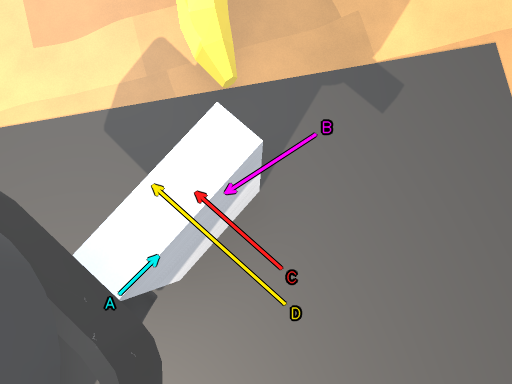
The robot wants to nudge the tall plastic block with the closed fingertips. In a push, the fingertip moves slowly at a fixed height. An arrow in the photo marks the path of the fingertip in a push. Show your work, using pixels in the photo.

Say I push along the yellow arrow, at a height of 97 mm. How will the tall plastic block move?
Center of mass: (193, 214)
Path: (284, 303) to (153, 186)
The push is 97 mm up, and the edge of the base is 10 mm past the center of mass.
Tipping takes table friction over about 0.1, and most tables have more.
Answer: It starts to tip over.
